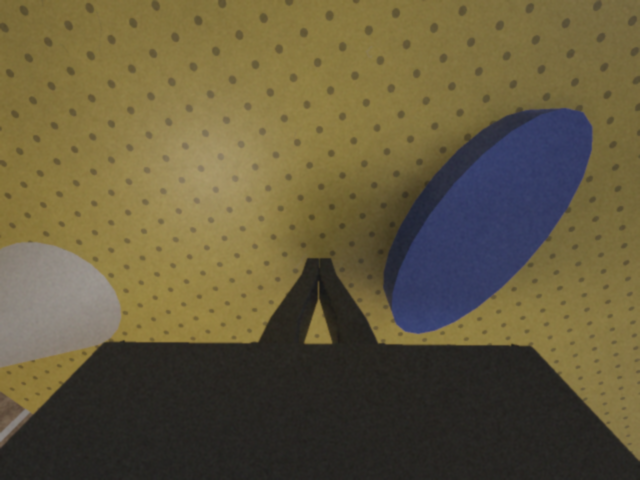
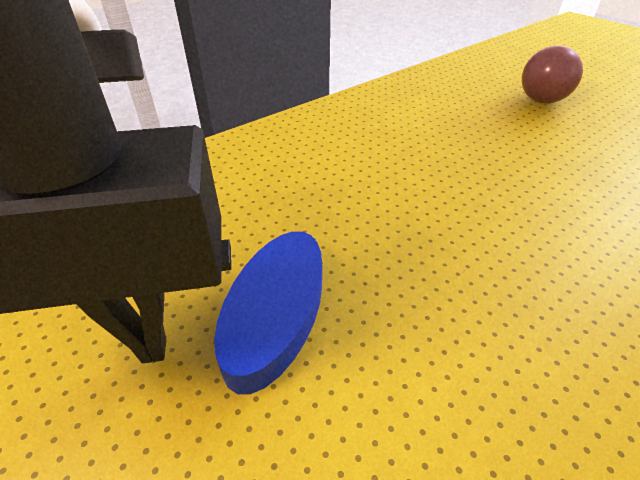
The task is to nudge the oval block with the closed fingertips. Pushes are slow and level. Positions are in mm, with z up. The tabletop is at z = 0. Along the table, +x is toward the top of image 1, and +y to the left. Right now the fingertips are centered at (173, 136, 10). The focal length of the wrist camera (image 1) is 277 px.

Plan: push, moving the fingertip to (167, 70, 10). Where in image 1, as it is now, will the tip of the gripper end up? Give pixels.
(436, 280)

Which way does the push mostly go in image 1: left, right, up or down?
right

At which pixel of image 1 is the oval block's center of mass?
(468, 231)

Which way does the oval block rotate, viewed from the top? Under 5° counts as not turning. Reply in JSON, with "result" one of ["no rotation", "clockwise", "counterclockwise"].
{"result": "counterclockwise"}

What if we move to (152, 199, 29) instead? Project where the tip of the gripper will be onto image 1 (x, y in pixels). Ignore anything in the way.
(198, 324)
